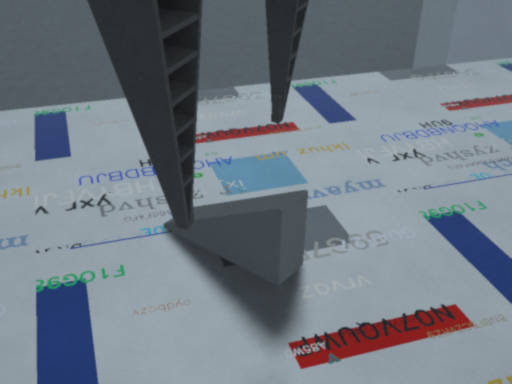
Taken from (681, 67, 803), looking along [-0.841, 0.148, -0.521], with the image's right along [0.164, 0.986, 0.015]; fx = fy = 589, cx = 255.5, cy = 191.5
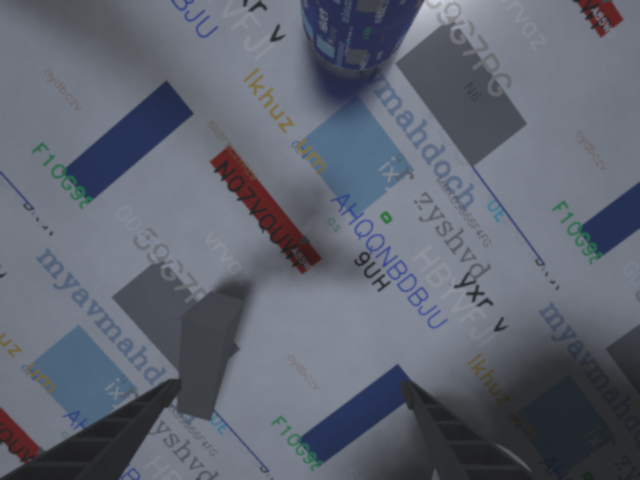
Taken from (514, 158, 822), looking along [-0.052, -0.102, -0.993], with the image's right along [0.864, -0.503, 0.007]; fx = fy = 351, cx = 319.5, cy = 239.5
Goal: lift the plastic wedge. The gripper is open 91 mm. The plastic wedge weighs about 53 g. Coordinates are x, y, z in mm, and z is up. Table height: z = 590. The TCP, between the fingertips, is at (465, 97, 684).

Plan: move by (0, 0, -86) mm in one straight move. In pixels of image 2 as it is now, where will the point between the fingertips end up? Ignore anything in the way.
(301, 316)

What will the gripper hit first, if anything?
The plastic wedge
